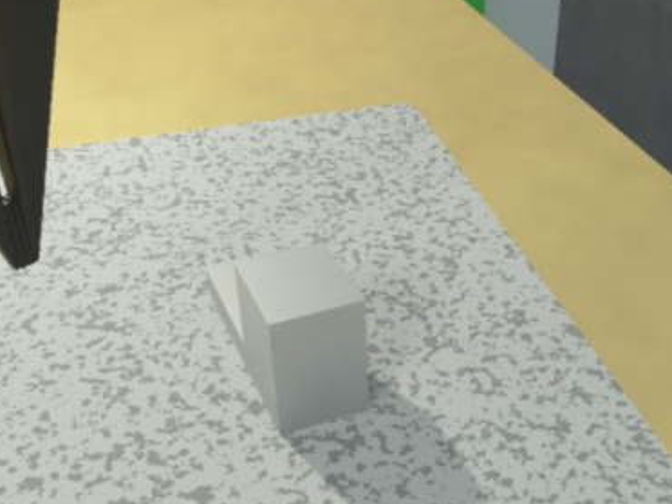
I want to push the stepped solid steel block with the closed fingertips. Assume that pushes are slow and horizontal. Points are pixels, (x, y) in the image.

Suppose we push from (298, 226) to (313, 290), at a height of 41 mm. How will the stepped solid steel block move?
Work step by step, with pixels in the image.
In the image, it goes mostly down.
The center of mass is at (291, 328). Projected to the push's height, it's at (289, 297).
The push's line passes right of the center of mass.
Pushing down, right of the center of mass, turns it clockwise.
Answer: It slides, and turns clockwise by about 5° (seen from above).
